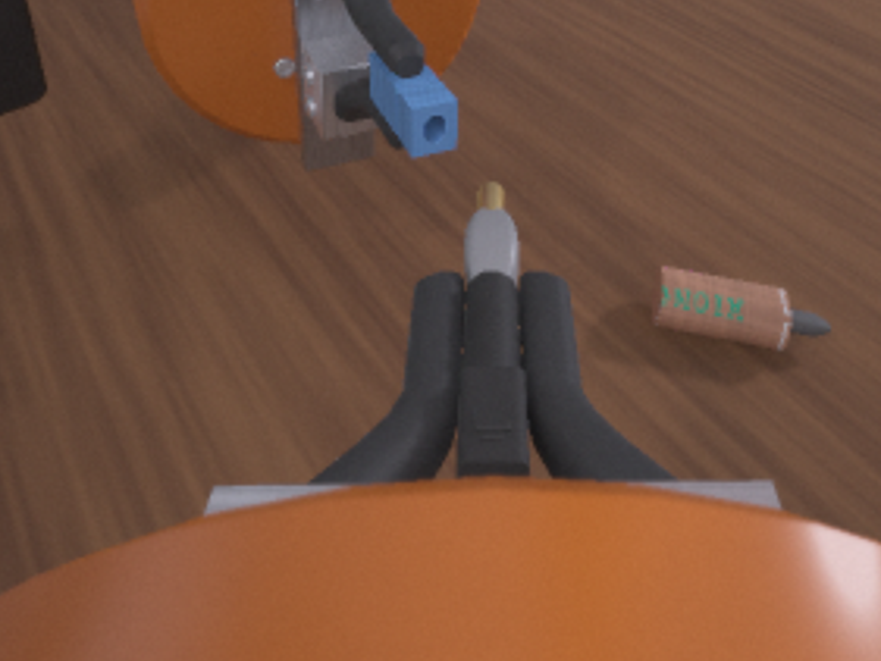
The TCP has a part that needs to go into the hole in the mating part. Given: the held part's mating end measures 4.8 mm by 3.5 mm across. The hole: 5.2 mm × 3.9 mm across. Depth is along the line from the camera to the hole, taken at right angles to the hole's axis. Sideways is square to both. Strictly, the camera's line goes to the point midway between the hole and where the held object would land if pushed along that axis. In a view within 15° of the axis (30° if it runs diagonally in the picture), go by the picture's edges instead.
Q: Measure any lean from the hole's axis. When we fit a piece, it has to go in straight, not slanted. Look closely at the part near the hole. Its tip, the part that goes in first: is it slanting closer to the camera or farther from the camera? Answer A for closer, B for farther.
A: B

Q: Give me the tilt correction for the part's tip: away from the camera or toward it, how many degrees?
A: Toward the camera, 13°

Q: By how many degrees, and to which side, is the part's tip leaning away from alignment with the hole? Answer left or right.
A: 21 degrees, right

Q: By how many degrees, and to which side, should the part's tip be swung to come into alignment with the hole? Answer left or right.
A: 21 degrees, left

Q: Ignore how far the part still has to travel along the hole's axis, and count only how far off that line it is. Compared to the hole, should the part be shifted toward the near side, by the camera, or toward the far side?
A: Toward the far side, 1.0 mm.

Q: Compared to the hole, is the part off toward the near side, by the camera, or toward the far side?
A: Toward the near side, 1.0 mm.
